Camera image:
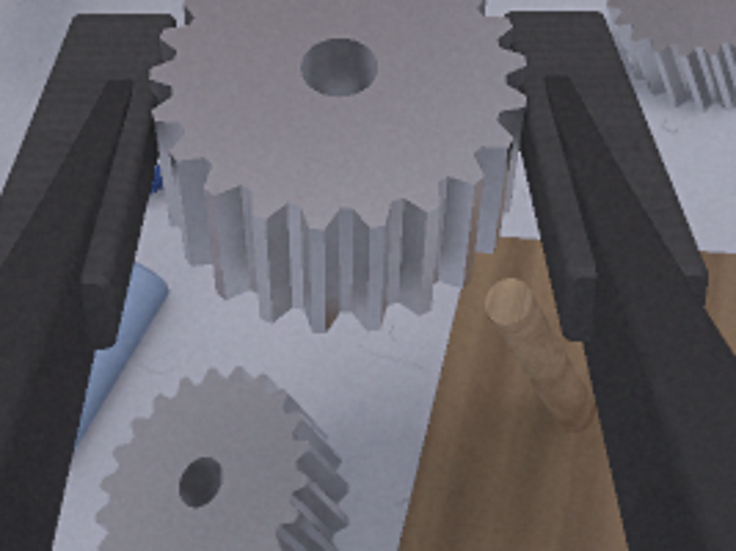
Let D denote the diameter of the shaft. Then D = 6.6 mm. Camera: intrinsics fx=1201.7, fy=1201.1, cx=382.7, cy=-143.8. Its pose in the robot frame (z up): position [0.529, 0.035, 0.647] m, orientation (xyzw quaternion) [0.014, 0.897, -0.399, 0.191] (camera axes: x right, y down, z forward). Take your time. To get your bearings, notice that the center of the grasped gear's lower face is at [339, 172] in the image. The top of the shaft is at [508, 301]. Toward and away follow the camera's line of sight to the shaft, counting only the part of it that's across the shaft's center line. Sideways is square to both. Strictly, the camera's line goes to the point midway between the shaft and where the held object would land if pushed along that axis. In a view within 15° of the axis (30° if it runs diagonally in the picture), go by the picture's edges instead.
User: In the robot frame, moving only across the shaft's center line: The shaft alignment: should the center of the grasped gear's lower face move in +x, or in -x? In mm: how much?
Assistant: -x, 2.3 mm
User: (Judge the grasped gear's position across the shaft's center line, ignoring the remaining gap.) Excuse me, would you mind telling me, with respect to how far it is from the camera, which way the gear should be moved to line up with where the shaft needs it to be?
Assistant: Farther from the camera
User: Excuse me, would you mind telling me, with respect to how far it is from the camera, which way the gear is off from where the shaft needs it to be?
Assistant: Too near the camera
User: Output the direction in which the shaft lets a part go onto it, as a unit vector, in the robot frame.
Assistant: [0.00, 0.00, -1.00]
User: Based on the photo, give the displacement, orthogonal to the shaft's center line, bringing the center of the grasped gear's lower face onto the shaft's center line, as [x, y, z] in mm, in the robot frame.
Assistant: [-2.3, -11.6, 0.0]
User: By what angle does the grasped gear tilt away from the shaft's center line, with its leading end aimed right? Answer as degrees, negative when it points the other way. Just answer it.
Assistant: -20
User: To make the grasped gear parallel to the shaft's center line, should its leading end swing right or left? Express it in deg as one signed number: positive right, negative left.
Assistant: +20
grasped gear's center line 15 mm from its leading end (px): [339, 76]
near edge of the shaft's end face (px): [520, 319]
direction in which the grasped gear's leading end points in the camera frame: [-0.02, 0.78, 0.63]
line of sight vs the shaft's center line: 32°
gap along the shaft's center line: 50.1 mm
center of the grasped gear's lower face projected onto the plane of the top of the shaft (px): [486, 387]
